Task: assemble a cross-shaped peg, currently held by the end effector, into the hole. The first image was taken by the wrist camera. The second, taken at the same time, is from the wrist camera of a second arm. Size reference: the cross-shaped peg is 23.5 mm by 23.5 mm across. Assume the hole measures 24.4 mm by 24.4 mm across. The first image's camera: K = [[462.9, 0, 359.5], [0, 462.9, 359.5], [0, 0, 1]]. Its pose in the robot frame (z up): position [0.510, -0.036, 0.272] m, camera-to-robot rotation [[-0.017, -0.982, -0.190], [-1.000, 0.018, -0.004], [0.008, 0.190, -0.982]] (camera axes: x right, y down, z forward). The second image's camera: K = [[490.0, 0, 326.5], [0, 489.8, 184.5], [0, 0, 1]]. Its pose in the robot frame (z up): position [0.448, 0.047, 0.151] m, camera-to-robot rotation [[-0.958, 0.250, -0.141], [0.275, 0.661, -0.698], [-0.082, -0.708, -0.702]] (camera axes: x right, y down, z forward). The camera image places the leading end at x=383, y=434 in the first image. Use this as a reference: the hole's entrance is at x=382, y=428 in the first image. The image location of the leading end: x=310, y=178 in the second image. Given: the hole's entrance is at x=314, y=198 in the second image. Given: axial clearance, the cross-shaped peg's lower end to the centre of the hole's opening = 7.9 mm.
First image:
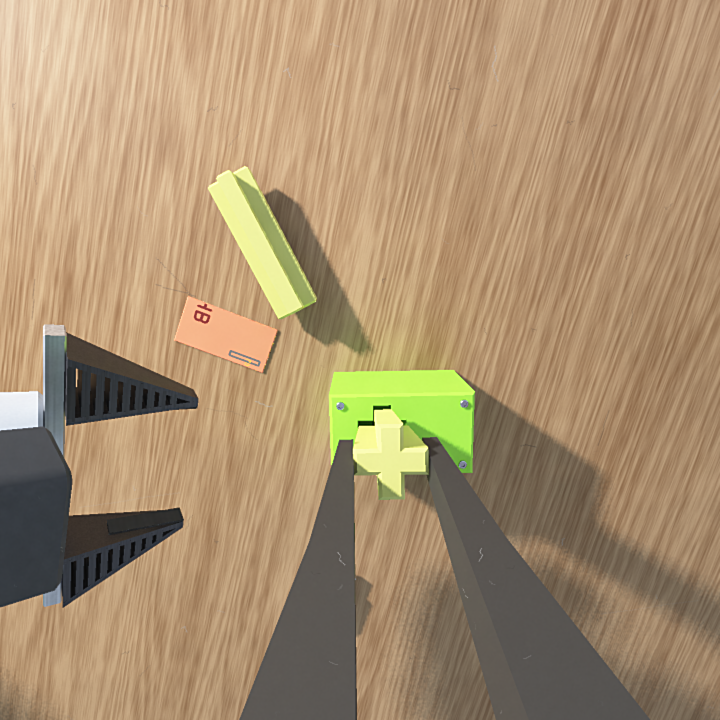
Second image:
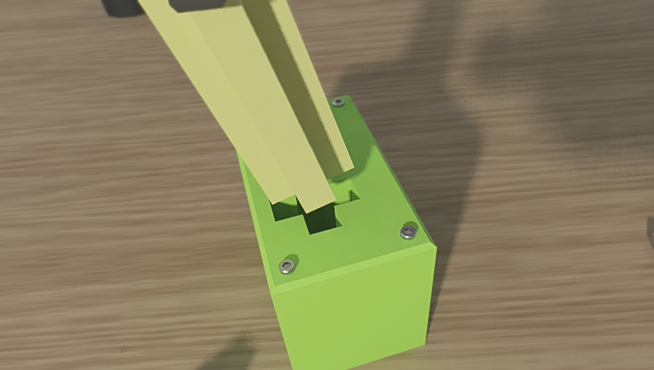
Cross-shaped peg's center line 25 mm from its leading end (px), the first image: x=385, y=440
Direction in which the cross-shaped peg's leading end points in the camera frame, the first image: [0.02, 0.05, 1.00]
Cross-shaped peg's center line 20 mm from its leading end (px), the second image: x=283, y=126
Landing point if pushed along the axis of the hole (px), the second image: x=313, y=198
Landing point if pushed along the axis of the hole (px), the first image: x=382, y=428

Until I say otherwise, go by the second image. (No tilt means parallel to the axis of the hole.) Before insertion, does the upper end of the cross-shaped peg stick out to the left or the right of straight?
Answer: left

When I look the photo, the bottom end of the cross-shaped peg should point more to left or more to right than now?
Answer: left

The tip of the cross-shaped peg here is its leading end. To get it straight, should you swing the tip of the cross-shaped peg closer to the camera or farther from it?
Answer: closer

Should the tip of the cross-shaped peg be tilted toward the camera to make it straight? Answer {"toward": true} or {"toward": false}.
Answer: {"toward": true}

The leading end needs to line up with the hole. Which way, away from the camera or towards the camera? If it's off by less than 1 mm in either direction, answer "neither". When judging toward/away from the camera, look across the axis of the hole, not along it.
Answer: neither

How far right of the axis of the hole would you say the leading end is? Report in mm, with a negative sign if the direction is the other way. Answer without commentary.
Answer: -0.2
